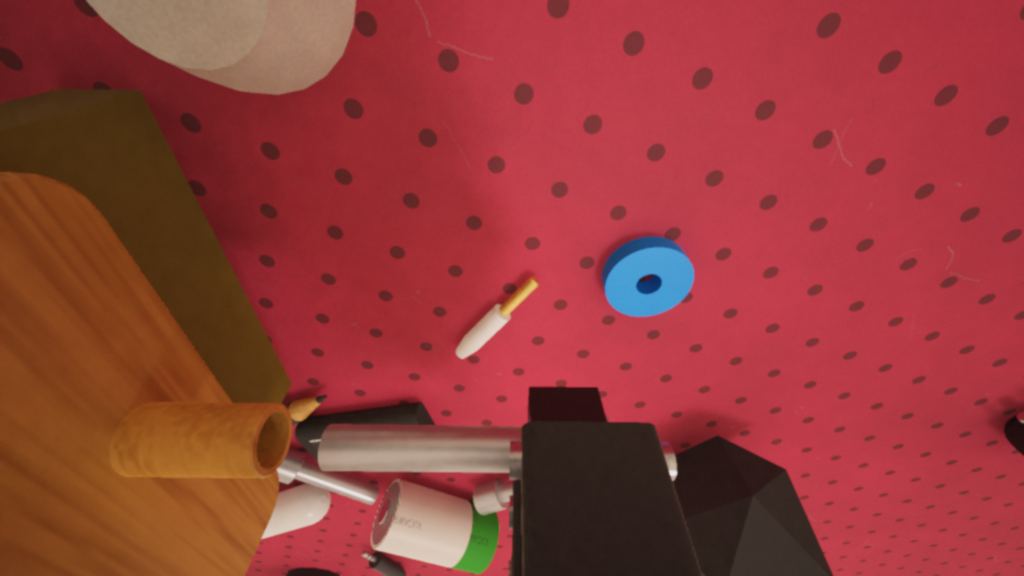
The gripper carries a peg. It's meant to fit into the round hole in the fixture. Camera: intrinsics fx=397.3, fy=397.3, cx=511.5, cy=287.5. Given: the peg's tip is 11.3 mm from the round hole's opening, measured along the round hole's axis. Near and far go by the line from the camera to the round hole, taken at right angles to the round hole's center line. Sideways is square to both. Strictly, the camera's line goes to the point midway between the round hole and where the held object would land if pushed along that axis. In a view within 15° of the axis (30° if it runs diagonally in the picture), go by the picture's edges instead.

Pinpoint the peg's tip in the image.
(328, 446)

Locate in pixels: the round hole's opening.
(274, 439)

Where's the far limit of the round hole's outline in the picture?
(288, 439)

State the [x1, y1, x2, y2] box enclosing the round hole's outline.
[256, 411, 289, 469]

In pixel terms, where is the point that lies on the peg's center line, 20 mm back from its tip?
(424, 447)

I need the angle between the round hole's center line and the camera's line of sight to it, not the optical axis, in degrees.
61

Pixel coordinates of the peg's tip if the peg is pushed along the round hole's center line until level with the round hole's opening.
(274, 446)

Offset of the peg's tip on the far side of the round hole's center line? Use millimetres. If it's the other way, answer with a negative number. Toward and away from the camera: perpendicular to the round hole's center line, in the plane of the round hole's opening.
1

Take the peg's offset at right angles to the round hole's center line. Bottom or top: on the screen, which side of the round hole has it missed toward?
bottom

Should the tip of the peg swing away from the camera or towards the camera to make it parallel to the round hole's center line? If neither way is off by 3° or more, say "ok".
ok
